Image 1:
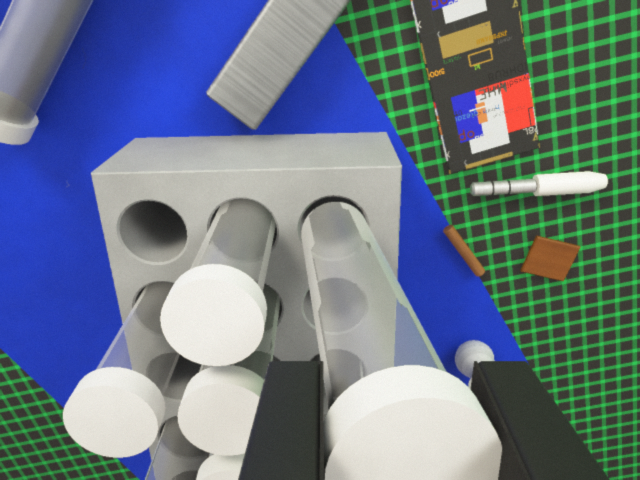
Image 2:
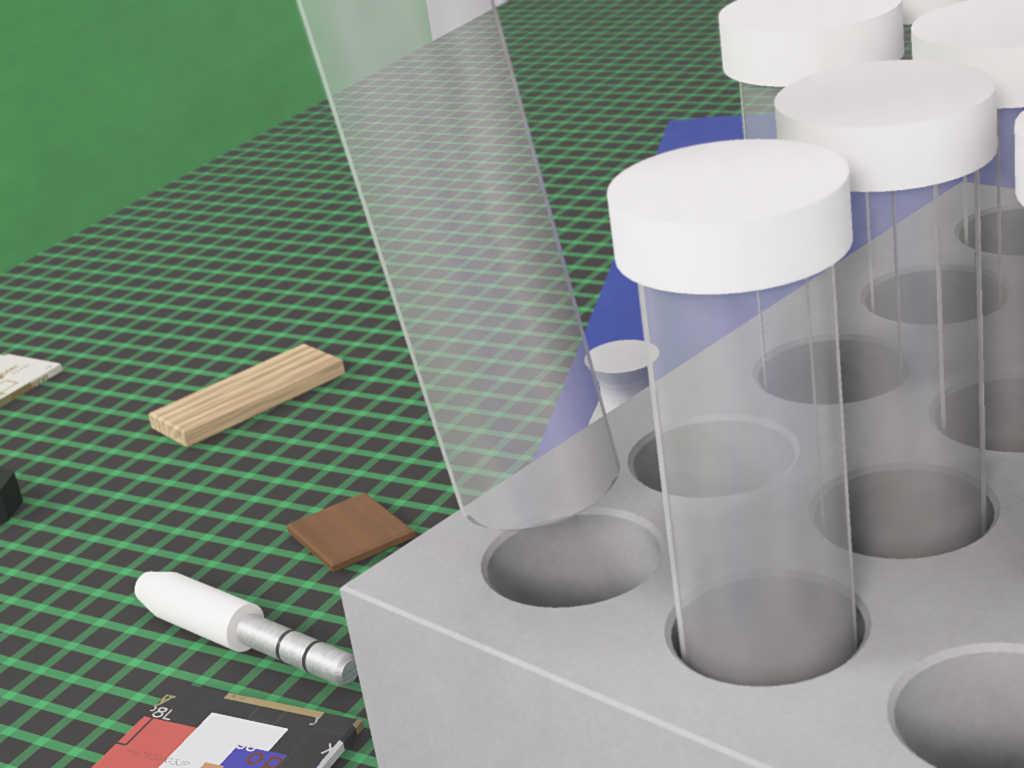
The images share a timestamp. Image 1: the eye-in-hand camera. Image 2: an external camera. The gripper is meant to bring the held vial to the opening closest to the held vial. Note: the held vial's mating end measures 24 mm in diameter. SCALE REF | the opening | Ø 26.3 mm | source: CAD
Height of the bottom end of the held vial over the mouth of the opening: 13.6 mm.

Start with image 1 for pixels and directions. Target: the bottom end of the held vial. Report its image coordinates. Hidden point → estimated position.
[334, 233]

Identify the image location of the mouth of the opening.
[333, 229]

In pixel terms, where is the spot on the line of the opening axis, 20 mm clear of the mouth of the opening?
[334, 251]

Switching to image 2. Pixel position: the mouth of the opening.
[572, 554]

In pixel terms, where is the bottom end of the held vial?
[540, 489]

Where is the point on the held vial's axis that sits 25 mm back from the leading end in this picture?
[495, 336]

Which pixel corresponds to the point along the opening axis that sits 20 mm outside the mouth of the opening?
[555, 437]

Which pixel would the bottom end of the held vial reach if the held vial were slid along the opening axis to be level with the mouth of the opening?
[553, 568]

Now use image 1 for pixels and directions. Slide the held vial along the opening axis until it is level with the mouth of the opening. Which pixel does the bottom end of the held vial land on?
[333, 218]

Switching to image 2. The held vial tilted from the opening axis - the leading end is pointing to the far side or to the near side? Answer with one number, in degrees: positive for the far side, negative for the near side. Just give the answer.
-0.5

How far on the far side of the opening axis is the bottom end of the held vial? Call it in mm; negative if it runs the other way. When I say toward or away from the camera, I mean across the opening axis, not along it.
-3.0

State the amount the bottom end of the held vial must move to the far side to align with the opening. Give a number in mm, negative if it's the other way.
3.0

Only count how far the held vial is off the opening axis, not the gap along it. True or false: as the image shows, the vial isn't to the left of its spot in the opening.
False

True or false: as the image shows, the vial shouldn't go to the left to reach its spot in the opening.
True

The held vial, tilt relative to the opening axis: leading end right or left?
right

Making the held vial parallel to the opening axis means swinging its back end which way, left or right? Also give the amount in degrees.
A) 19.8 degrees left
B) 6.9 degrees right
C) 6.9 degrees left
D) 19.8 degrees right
B

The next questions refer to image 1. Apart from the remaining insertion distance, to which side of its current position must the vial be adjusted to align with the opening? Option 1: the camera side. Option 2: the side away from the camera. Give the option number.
2
